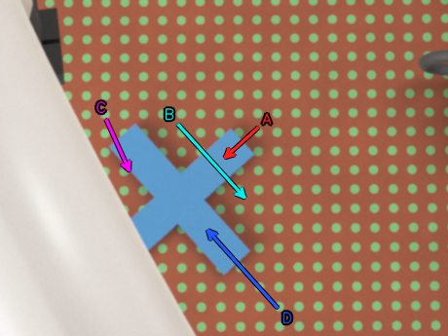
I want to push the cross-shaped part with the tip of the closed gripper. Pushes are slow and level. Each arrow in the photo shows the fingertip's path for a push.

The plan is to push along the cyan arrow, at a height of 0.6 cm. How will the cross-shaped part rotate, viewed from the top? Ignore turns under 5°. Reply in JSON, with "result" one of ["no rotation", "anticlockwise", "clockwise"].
{"result": "clockwise"}
